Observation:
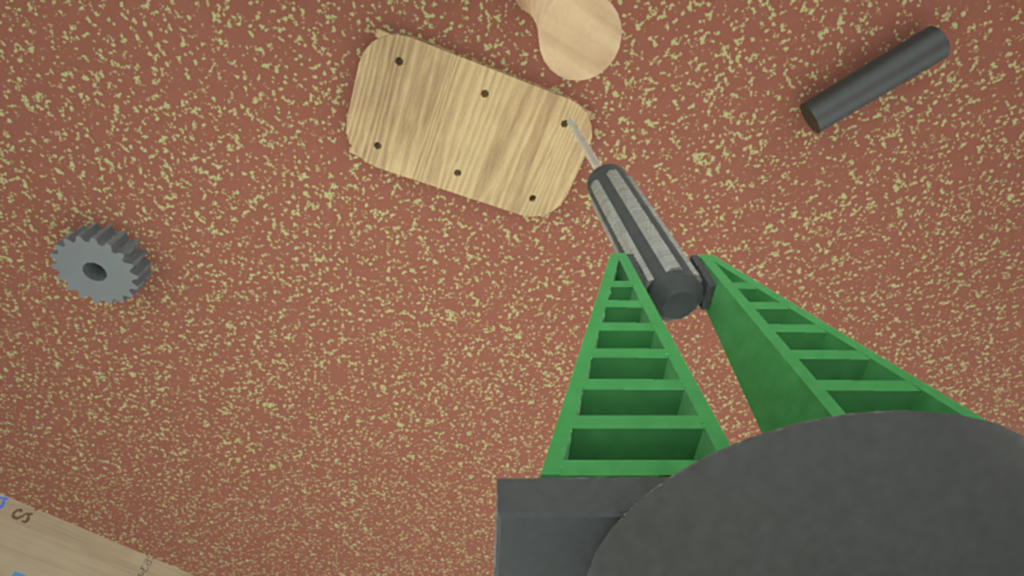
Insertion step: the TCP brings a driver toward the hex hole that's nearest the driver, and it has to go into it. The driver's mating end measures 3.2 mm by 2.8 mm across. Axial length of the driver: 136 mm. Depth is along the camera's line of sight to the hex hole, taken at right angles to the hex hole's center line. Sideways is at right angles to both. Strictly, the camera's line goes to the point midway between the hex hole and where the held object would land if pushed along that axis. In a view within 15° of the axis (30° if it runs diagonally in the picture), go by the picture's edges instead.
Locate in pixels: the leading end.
(570, 120)

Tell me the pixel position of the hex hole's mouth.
(564, 123)

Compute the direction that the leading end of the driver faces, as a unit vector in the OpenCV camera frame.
[-0.10, -0.57, 0.82]

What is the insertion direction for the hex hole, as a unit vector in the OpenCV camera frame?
[-0.04, -0.55, 0.83]

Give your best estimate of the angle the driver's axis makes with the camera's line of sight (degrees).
22 degrees

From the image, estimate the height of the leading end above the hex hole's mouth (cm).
0.25 cm

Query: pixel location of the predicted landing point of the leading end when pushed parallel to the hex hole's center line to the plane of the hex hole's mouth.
(569, 118)

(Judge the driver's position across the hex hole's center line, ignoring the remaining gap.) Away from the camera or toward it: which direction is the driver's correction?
Away from the camera.

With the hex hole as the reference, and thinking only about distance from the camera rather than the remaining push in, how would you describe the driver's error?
Closer to the camera than the target

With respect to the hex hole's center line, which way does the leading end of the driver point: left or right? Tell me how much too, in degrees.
Left, 3 degrees

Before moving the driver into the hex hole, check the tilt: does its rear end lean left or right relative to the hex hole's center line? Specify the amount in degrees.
Right, 3 degrees

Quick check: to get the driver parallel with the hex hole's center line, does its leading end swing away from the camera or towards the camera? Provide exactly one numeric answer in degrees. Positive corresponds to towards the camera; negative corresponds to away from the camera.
-3

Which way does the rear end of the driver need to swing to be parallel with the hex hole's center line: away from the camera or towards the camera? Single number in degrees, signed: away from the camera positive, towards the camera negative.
-3

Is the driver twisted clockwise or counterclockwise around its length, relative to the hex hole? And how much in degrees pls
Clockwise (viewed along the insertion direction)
Can't tell exactly from this view: somewhere between 1 degree clockwise and 32 degrees counterclockwise. A closer look or another angle would help.

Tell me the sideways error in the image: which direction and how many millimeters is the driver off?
Right, 2.7 mm

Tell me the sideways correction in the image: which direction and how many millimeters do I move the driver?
Left, 2.7 mm
